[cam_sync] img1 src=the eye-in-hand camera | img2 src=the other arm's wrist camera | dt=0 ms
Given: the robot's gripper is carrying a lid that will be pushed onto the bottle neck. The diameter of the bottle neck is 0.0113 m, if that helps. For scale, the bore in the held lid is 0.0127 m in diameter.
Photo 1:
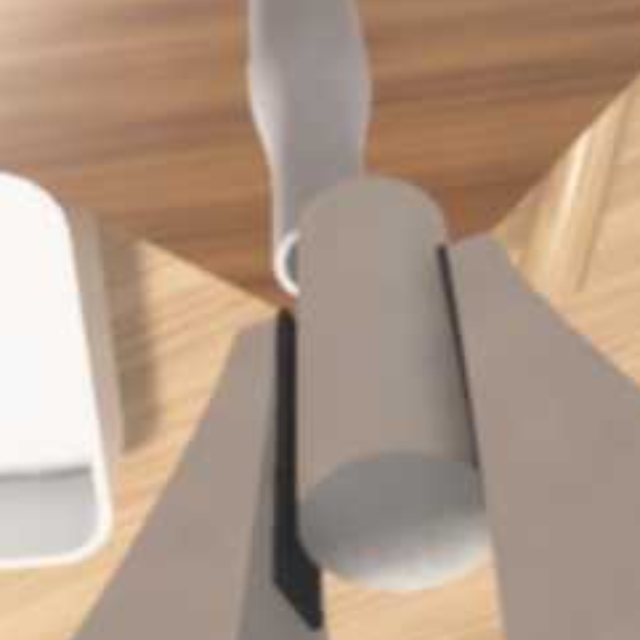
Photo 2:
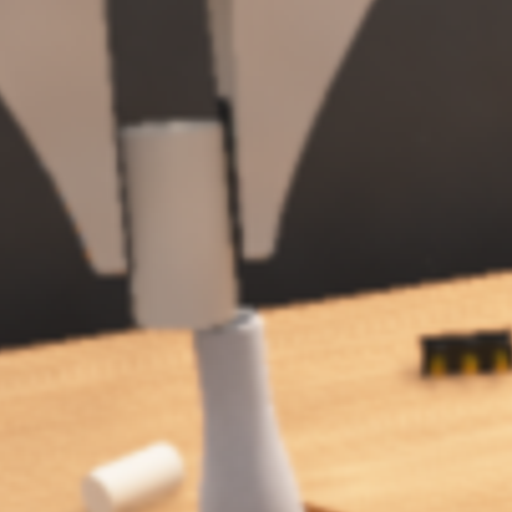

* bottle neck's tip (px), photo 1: x=326, y=263
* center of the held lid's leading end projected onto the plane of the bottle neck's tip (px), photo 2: x=188, y=330
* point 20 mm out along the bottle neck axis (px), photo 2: x=210, y=194
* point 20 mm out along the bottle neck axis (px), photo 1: x=342, y=435

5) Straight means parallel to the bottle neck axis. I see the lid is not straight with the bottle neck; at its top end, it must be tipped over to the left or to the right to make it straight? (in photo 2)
It must be tipped to the left.

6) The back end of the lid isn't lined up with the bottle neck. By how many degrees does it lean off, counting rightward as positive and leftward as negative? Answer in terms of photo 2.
+2°
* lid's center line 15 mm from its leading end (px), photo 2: x=178, y=223
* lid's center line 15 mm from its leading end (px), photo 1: x=384, y=358
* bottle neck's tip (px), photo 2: x=226, y=320
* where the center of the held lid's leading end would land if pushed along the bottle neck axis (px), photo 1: x=368, y=221
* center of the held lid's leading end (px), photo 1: x=370, y=234
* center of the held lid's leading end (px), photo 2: x=187, y=319

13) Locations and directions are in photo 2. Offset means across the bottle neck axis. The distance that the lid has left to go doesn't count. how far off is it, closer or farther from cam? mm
closer, 3.7 mm

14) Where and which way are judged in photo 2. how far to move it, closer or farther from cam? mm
farther, 3.7 mm

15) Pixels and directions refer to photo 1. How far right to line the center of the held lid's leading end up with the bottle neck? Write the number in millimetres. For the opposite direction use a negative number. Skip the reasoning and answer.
-5.1

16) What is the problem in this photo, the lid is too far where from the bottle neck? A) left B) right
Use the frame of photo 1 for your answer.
B
